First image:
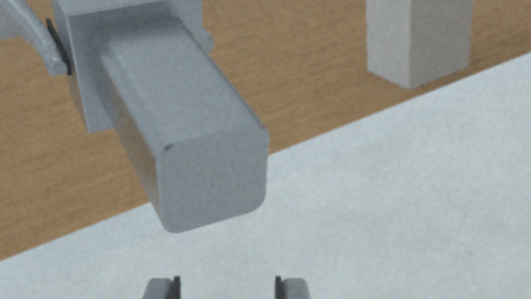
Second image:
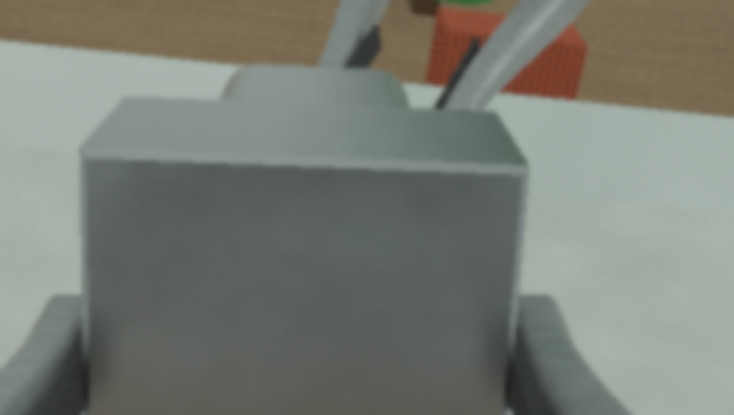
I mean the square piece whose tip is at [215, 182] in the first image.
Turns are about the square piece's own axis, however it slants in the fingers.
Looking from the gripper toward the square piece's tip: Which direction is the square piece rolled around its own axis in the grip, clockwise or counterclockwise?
Clockwise
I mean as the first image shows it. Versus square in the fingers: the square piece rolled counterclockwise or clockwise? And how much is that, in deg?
Counterclockwise, 2°
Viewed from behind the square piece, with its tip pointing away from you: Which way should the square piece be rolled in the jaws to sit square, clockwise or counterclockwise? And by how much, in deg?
Counterclockwise, 2°
